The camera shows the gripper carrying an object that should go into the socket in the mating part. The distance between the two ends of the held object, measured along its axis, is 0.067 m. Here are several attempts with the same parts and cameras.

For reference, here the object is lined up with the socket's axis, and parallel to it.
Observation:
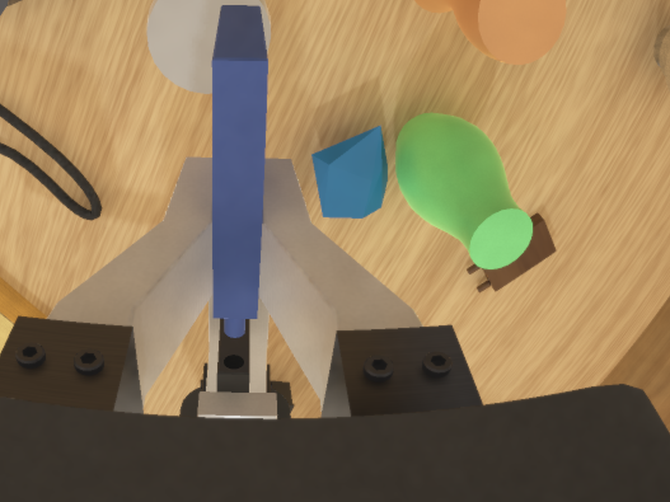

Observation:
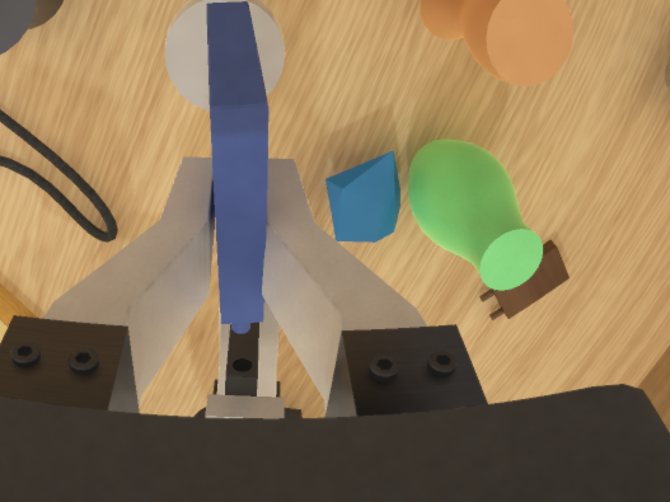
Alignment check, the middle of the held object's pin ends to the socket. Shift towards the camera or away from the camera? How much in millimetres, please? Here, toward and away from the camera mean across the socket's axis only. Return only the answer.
towards, 3 mm
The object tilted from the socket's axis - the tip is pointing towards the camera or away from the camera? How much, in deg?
away, 14.7°
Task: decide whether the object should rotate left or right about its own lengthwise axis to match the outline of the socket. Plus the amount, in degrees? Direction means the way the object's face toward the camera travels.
left, 5.7°
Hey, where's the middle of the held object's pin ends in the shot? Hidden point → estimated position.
[237, 278]

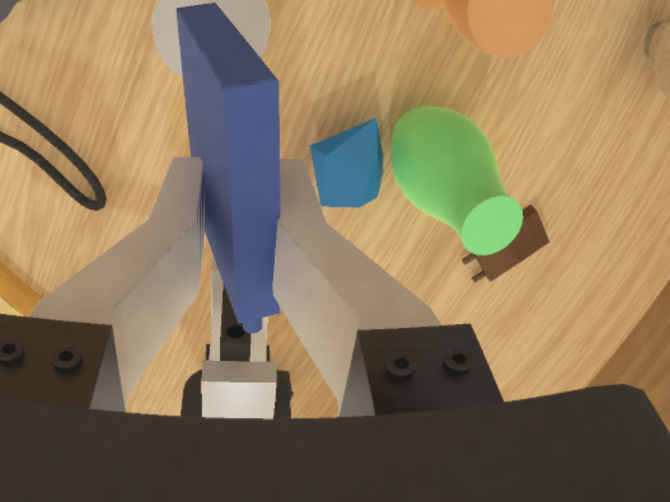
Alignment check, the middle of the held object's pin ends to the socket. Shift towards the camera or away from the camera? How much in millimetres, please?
away, 8 mm
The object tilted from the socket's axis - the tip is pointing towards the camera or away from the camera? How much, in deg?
away, 6.7°
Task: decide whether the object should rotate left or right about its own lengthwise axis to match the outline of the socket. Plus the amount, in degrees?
left, 16.0°
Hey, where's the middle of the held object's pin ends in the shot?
[235, 283]

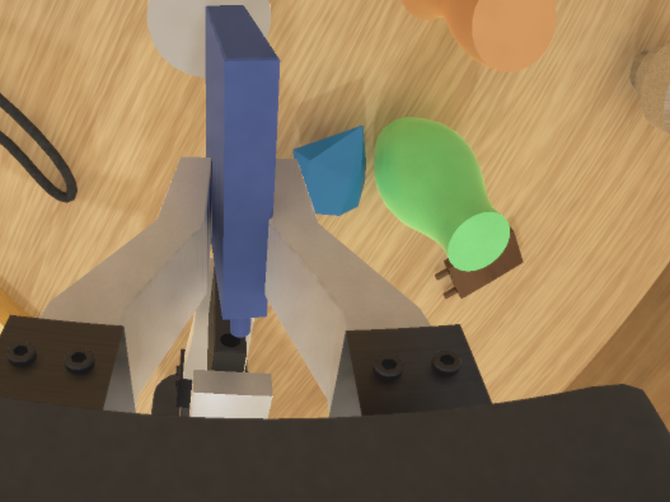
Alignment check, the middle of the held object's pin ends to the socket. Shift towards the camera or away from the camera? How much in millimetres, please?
away, 2 mm
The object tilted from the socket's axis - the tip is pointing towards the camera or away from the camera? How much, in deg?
away, 0.8°
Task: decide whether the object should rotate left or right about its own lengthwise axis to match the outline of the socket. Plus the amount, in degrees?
left, 5.7°
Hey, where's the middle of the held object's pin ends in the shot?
[232, 289]

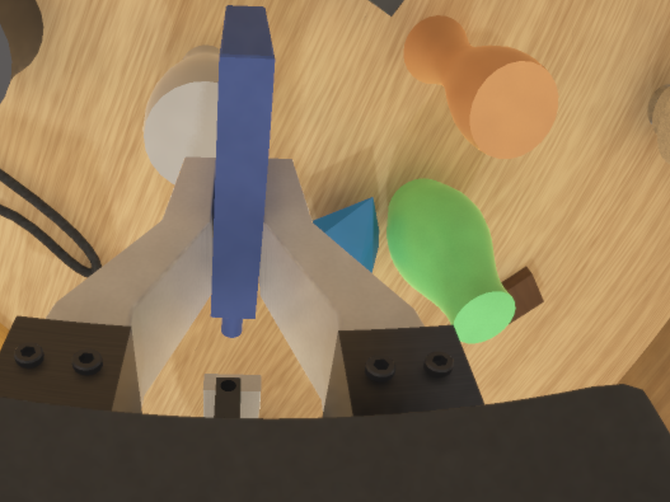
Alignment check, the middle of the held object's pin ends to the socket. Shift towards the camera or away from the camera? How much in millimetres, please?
towards, 8 mm
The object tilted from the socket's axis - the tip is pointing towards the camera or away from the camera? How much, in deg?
towards, 0.8°
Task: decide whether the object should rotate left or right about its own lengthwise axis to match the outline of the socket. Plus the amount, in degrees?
0.0°
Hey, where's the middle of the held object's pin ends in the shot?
[232, 290]

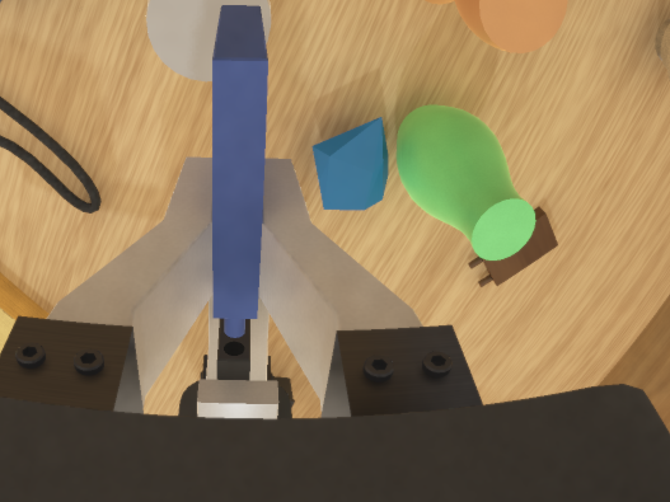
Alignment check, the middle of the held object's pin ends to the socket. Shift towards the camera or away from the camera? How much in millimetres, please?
0 mm
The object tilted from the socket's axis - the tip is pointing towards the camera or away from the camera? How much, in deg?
0.0°
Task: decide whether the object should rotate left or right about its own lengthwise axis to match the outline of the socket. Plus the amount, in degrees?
0.0°
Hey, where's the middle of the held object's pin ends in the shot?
[235, 289]

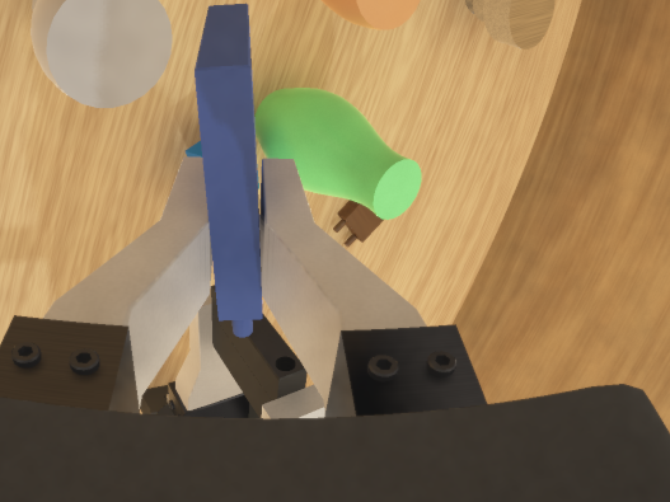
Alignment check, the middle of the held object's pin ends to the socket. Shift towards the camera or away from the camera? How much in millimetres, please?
towards, 4 mm
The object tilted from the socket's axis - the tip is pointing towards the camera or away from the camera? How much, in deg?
away, 1.7°
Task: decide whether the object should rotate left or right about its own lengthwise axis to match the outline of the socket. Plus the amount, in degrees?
right, 26.2°
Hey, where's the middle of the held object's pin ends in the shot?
[243, 287]
